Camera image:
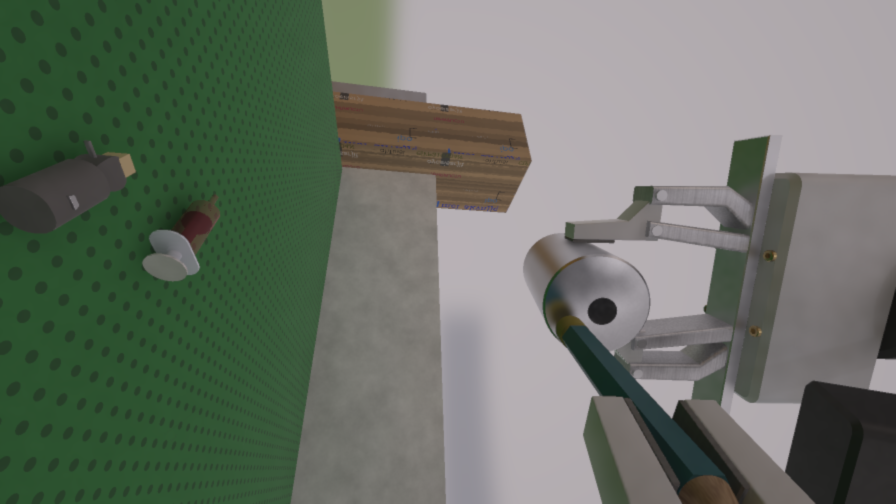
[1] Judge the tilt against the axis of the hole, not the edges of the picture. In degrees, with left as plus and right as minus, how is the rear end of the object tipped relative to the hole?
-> -4°
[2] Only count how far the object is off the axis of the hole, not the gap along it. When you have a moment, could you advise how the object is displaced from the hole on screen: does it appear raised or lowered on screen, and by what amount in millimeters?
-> Lowered, 5.1 mm
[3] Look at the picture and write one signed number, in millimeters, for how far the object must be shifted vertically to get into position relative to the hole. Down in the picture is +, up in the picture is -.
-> -5.1 mm
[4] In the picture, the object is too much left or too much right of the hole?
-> Too much left
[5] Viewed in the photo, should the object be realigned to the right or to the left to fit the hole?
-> Right
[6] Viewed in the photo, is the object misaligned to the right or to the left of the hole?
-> Left
